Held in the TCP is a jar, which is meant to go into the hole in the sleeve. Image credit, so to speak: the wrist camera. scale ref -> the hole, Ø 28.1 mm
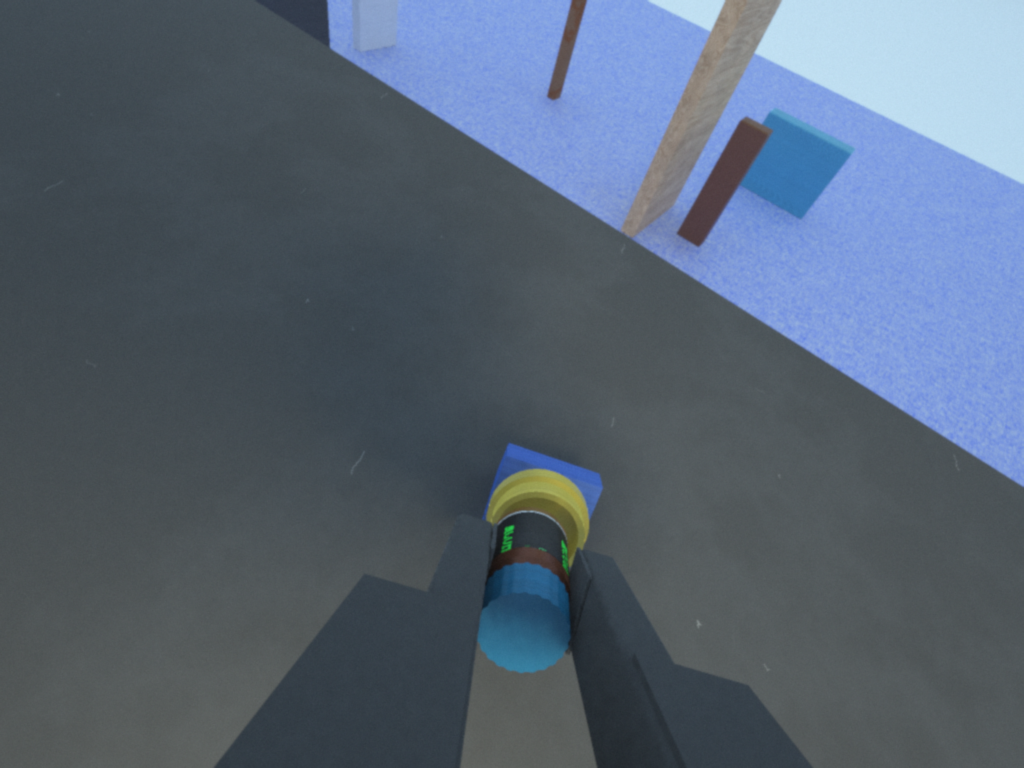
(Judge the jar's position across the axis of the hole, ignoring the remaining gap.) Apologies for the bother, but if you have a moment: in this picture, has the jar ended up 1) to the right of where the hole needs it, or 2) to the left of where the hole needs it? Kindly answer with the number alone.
2
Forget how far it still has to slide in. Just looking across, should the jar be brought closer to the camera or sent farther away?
farther away
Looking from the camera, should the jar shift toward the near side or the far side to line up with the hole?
Far side
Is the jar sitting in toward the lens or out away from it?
in
